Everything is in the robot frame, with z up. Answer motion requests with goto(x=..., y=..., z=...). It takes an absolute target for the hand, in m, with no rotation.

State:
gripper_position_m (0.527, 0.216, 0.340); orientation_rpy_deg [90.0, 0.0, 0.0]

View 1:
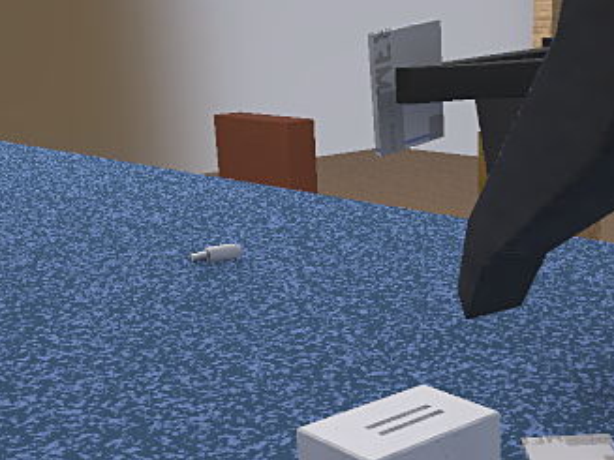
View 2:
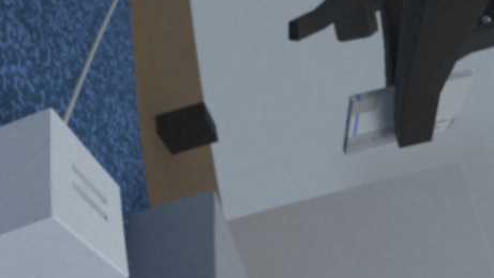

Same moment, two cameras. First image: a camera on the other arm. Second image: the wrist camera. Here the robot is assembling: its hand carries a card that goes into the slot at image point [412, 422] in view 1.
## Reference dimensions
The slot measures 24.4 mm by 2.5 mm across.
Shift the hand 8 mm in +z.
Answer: goto(x=0.527, y=0.216, z=0.348)
